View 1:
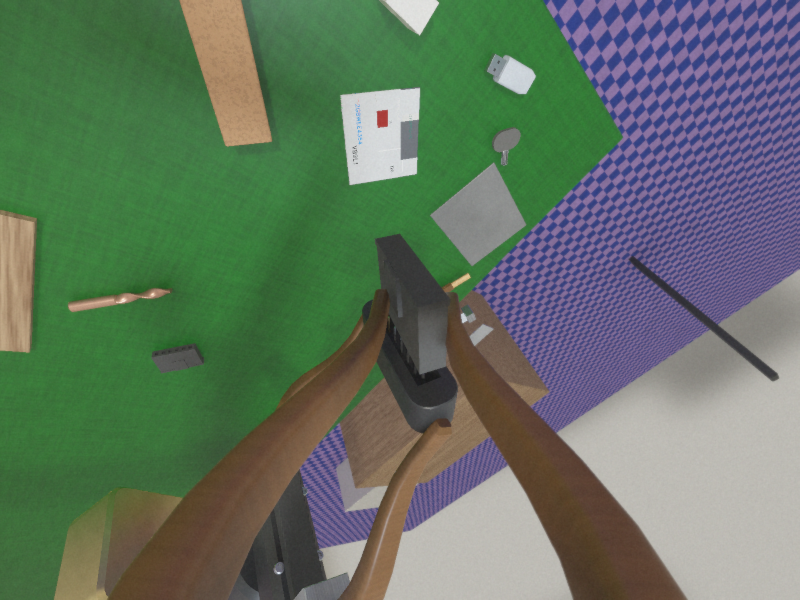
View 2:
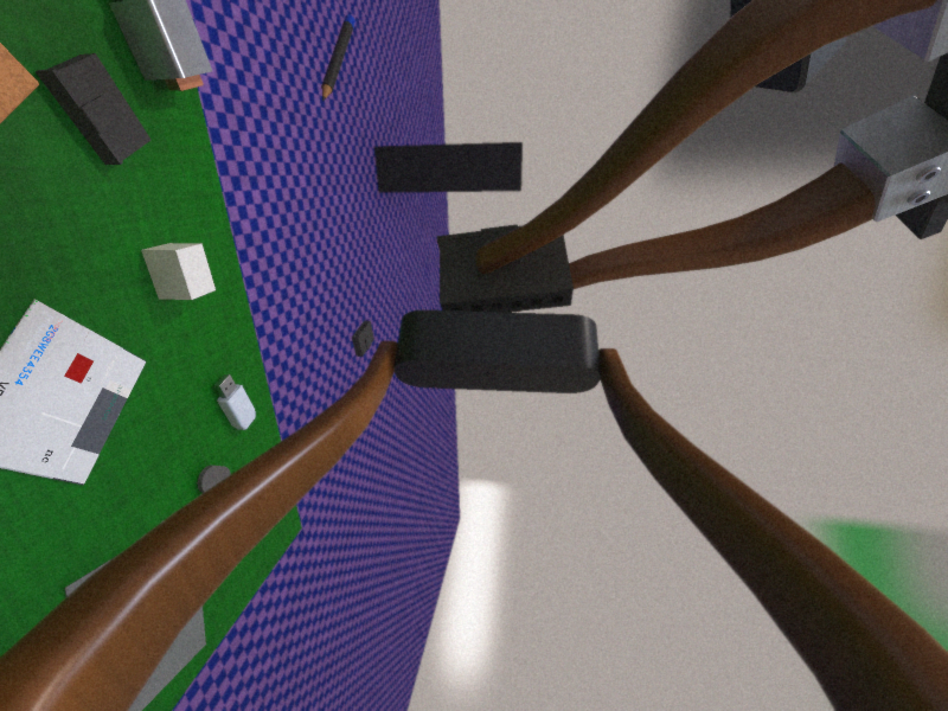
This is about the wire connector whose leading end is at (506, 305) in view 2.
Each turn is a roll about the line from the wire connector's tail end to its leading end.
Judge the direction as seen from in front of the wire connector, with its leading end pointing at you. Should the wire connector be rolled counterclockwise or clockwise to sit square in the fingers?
Counterclockwise

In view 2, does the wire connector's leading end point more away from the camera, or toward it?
Toward
